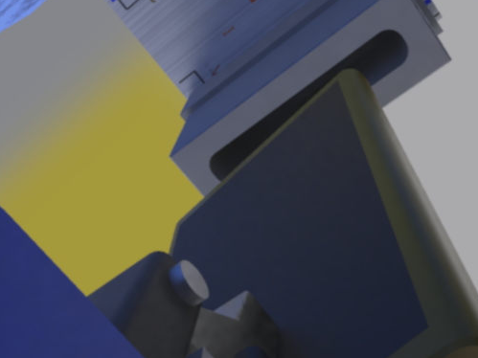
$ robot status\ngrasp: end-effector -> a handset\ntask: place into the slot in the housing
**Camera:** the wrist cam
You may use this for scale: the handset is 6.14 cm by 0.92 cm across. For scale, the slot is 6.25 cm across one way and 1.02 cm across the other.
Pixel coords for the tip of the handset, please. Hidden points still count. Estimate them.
x=268, y=162
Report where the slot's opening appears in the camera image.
x=304, y=111
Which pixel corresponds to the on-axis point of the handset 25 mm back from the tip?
x=268, y=199
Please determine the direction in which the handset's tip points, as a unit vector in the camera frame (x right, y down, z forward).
[0.00, -0.45, 0.89]
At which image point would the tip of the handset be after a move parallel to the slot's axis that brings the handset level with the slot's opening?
x=273, y=132
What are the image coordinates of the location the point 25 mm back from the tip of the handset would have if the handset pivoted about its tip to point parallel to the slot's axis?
x=261, y=204
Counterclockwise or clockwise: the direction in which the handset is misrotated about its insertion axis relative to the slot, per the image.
counterclockwise
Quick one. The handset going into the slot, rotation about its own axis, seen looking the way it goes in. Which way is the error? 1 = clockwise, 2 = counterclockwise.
2
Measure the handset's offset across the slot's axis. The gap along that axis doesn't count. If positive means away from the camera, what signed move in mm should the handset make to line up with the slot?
-7 mm
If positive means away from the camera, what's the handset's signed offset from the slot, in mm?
+7 mm
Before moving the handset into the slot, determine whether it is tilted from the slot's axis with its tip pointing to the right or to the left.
Left
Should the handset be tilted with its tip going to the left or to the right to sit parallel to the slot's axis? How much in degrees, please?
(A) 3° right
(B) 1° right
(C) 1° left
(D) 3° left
A
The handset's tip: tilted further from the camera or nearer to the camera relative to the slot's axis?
Further
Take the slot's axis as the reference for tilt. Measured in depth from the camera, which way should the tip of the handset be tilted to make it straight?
Toward the camera
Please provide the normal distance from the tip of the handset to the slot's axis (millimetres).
10
